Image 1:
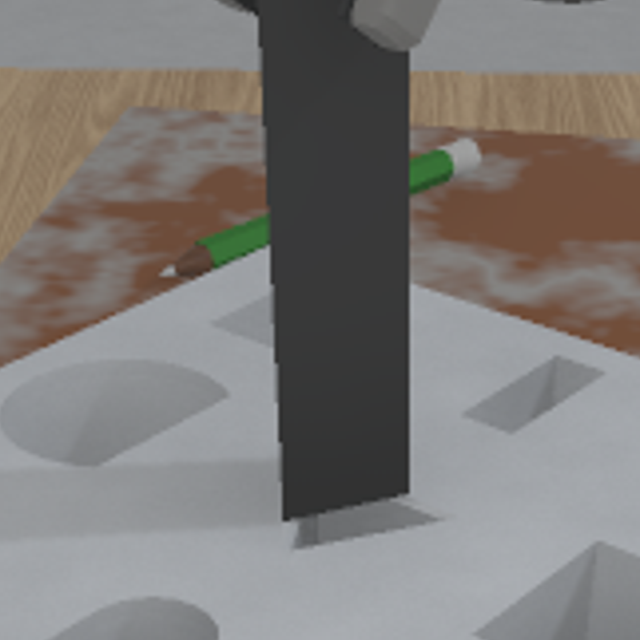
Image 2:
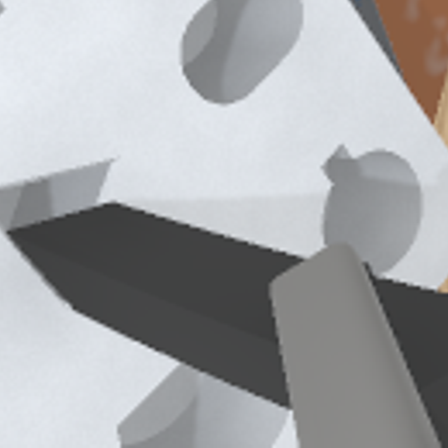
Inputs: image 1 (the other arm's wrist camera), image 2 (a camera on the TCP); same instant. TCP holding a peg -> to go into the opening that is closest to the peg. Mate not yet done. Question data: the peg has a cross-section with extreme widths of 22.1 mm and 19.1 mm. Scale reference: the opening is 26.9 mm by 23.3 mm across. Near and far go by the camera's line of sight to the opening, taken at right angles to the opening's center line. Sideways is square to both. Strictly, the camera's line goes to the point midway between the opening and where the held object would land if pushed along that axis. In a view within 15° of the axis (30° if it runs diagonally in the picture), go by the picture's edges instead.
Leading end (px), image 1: (332, 490)
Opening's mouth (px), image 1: (351, 508)
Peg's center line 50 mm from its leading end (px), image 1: (323, 192)
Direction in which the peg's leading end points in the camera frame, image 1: [0.02, 0.80, 0.60]
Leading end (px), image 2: (65, 248)
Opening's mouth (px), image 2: (53, 220)
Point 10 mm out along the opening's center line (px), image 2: (79, 230)
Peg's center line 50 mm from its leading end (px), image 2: (232, 315)
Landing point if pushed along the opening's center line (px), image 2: (63, 248)
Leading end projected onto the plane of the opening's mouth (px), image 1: (332, 493)
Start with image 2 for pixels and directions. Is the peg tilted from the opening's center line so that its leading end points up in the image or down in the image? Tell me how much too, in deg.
Up, 0.4°
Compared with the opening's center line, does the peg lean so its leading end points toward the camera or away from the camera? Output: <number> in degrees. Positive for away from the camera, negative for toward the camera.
-2.1
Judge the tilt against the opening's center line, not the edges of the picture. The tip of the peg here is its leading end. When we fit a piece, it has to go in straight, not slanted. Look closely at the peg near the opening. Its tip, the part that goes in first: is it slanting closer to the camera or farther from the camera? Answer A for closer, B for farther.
A
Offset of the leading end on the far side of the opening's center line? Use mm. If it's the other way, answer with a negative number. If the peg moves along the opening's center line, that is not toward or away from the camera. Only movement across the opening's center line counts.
4.1
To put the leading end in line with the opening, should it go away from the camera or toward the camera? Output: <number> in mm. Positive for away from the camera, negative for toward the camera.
-4.1
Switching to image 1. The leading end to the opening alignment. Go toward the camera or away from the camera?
Toward
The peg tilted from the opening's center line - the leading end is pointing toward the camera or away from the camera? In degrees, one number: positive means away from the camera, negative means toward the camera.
-0.9
